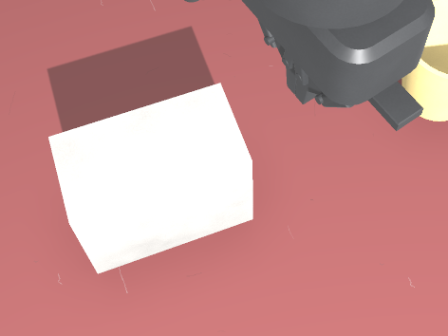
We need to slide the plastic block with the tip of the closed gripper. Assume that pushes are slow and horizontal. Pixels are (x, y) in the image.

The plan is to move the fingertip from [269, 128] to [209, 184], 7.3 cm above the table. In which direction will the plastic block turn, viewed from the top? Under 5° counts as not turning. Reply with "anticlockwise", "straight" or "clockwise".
clockwise
